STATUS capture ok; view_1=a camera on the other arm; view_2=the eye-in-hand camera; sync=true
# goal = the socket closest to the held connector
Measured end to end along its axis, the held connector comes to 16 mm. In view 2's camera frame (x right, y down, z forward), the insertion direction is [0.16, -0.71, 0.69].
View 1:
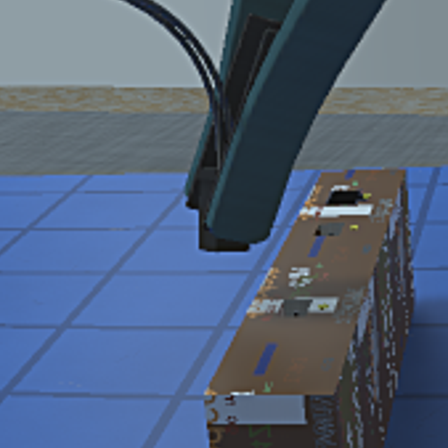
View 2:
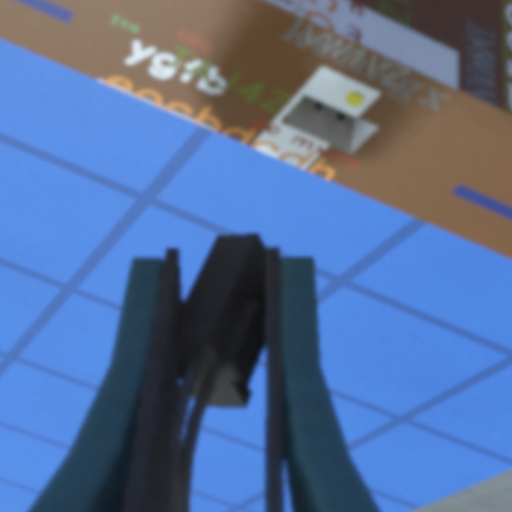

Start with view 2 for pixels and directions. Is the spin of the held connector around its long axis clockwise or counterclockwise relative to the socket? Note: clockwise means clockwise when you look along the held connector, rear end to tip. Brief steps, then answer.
Across its tip, its midline runs from (233, 261) to (274, 259)
Matched to the socket, that would run from (242, 271) to (264, 249)
So it's rolled about 37° clockwise
=> clockwise
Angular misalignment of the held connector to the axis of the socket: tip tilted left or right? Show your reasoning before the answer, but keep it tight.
Tip at (253, 260)
10 mm back along its center line: (223, 327)
If it were straight, that would be at (240, 340)
The difference has a component of 18.3 px left
At about 9.25 px/mm, that's 18.3 / 9.25 = 2.0 mm
Its rear end leans asin(2.0 / 10) = 12° that way, so its tip points right
=> right
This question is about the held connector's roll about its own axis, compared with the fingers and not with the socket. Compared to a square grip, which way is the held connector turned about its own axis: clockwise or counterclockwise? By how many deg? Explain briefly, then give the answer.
Across its tip, its midline runs from (233, 261) to (274, 259)
Square in the fingers, that would run from (231, 255) to (276, 266)
So it's rolled about 22° counterclockwise
=> counterclockwise, 22°
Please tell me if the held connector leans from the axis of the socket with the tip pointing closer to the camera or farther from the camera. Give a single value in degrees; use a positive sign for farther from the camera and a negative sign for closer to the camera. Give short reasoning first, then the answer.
If it were straight, the held connector would be seen about 59° from end-on
It's seen about 51° from end-on
Its rear end leans 59 - 51 = 8° closer to the camera, so its tip points farther from the camera
=> 8
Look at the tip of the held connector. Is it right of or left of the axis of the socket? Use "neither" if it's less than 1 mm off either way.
left
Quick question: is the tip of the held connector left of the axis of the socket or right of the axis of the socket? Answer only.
left
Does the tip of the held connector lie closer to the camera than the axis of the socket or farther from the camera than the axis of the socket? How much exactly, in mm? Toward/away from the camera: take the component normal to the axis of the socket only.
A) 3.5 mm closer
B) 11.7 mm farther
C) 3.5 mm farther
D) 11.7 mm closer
B
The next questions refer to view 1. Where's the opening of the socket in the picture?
(294, 308)
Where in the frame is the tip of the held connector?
(224, 250)
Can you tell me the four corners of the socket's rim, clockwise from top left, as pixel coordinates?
(283, 300), (312, 299), (305, 316), (275, 317)
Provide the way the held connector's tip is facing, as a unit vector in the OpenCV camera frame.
[-0.02, 1.00, -0.07]
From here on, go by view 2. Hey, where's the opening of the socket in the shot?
(328, 124)
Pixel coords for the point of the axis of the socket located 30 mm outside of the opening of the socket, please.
(297, 370)
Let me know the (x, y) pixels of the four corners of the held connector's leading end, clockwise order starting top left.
(218, 233), (259, 230), (289, 287), (248, 289)
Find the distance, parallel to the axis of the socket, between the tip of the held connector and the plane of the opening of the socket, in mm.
12.0 mm
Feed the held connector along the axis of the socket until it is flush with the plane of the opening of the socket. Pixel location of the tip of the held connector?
(268, 176)
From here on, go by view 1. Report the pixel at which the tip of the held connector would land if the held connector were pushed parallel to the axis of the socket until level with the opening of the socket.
(230, 307)
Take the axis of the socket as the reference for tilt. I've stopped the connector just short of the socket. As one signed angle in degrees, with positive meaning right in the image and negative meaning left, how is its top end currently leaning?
7°
